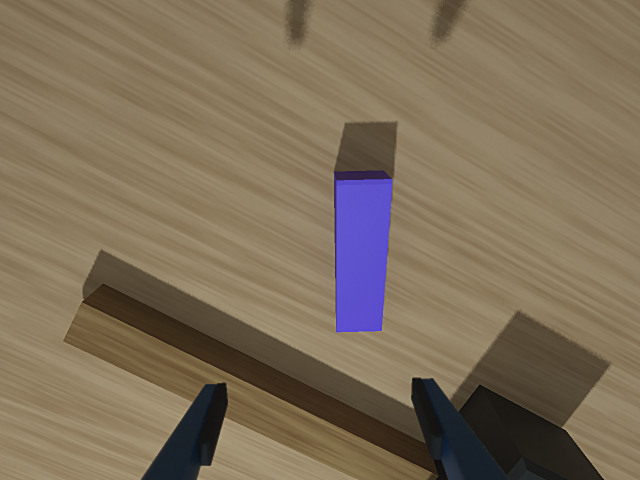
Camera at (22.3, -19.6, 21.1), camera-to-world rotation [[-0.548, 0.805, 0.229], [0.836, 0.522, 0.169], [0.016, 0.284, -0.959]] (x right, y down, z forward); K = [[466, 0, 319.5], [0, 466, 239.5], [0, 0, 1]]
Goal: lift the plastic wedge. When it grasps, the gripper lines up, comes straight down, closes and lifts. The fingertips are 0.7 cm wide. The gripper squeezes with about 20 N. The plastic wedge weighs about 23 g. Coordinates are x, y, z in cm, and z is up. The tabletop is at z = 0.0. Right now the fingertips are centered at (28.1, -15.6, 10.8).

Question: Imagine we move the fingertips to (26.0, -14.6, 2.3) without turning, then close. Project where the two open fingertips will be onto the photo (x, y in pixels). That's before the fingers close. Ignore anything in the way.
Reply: (308, 248) and (418, 246)

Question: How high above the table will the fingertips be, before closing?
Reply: 2.3 cm

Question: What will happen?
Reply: The fingers miss it, and close on air.

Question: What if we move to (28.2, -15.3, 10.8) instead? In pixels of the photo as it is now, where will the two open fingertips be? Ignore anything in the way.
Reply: (236, 402) and (419, 397)

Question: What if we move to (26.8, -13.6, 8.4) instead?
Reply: (320, 346) and (473, 342)

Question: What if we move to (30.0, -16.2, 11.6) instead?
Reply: (162, 456) and (353, 451)

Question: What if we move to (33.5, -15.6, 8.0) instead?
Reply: (162, 458) and (300, 454)
